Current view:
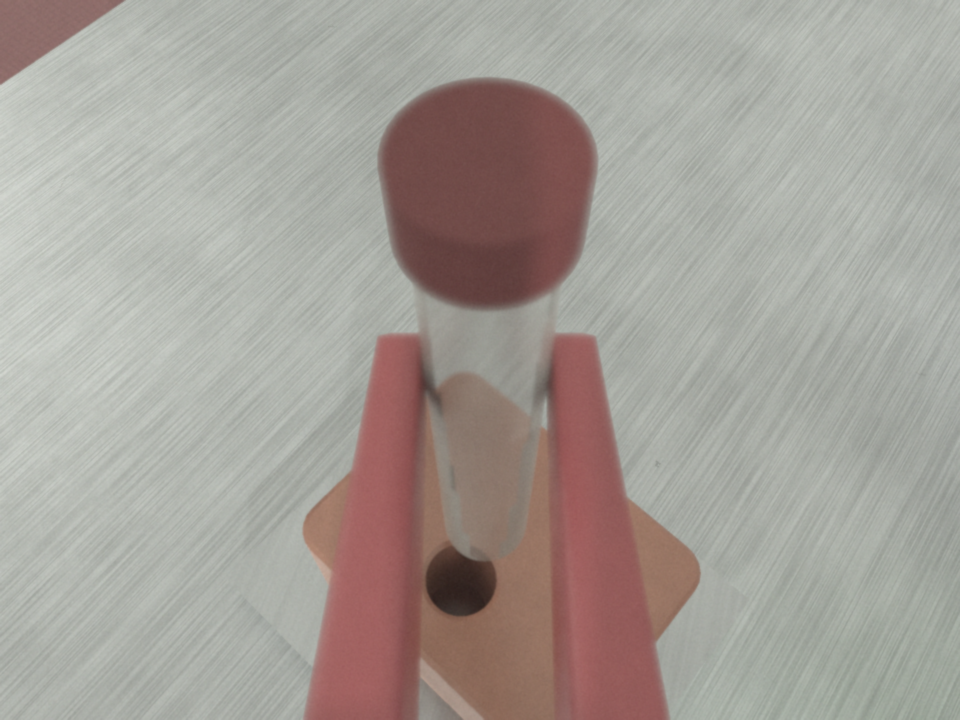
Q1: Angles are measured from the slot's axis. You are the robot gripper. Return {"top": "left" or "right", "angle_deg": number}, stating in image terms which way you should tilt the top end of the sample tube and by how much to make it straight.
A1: {"top": "right", "angle_deg": 3}

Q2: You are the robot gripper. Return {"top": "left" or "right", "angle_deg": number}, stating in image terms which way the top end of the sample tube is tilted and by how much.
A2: {"top": "left", "angle_deg": 3}

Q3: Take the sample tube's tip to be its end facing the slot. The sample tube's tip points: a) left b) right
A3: b

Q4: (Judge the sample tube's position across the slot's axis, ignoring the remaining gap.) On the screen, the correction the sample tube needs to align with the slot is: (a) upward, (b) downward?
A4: (b) downward

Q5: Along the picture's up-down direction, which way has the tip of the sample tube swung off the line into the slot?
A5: Downward

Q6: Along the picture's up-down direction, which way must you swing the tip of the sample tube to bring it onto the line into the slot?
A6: Upward

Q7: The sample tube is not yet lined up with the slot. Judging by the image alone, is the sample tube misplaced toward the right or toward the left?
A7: Toward the right

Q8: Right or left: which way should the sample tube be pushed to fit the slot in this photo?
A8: It should be pushed to the left.

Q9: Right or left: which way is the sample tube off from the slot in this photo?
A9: It's off to the right.
